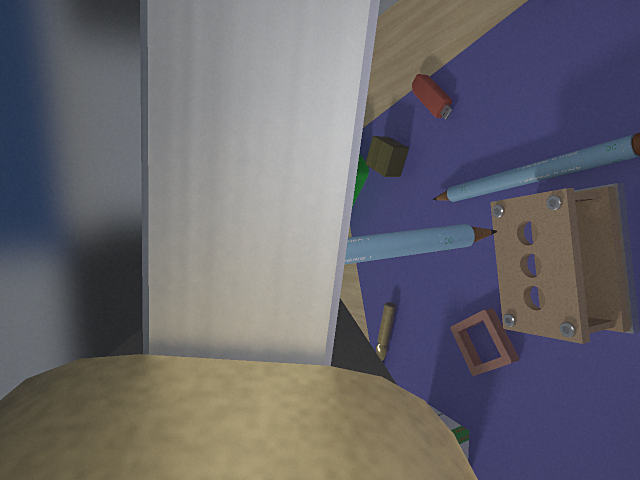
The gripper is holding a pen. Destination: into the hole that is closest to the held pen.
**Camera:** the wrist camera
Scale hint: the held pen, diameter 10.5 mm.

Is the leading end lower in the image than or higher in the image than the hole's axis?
higher
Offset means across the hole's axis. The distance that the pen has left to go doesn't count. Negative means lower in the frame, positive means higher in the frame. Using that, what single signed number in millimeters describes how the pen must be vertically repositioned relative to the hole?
-2.2 mm
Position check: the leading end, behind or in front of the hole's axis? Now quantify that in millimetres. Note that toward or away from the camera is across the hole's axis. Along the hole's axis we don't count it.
behind, 1.3 mm
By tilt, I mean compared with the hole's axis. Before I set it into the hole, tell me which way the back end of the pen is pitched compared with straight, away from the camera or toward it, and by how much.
Away from the camera by 1.7°
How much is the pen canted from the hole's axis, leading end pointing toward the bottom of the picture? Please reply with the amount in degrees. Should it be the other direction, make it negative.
-1.5
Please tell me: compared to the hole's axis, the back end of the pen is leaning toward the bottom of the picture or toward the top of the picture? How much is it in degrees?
down, 1.5 degrees
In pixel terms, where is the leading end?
(496, 231)
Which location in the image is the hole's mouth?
(527, 233)
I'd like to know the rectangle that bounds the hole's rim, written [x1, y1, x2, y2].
[516, 220, 538, 245]
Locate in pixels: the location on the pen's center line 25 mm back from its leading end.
(453, 237)
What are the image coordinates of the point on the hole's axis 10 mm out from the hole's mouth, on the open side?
(512, 234)
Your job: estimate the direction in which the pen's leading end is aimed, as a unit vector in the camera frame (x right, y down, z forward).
[0.93, -0.11, 0.36]
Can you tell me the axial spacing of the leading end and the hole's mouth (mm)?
18.6 mm
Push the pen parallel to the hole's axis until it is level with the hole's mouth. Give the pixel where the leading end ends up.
(524, 228)
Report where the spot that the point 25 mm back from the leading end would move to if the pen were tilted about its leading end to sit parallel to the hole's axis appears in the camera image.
(454, 235)
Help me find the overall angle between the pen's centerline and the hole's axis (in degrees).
2.2 degrees
